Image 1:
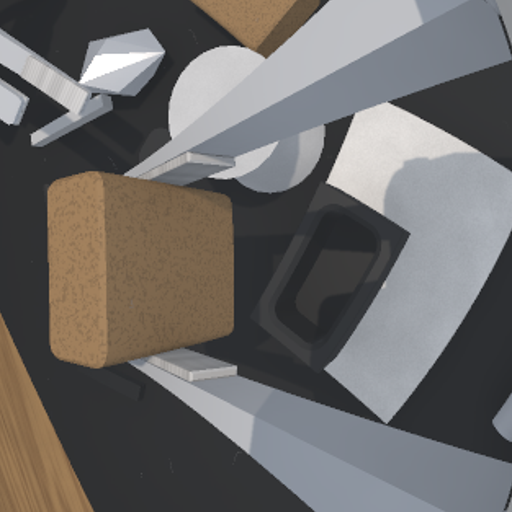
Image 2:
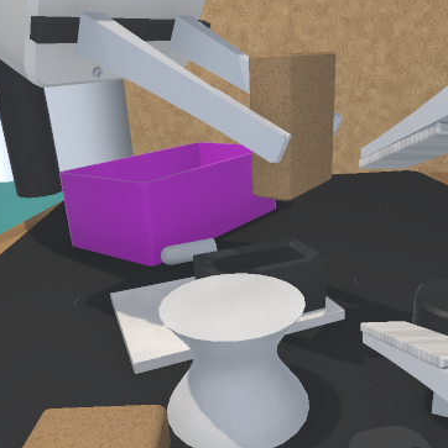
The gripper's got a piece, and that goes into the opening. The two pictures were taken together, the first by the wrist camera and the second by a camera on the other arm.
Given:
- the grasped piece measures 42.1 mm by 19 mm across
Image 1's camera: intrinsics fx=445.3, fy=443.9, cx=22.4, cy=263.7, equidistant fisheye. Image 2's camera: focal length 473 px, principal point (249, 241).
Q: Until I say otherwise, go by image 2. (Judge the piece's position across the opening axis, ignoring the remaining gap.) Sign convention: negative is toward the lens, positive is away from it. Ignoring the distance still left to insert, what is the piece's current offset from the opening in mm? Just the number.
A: -19.0

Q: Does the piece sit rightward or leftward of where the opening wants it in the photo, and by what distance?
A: Rightward, 17.7 mm

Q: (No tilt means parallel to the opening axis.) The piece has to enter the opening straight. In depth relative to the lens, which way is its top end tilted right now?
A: Toward the lens

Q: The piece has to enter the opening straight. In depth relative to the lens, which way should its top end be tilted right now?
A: Away from the lens

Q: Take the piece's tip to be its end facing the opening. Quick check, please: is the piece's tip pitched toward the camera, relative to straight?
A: No
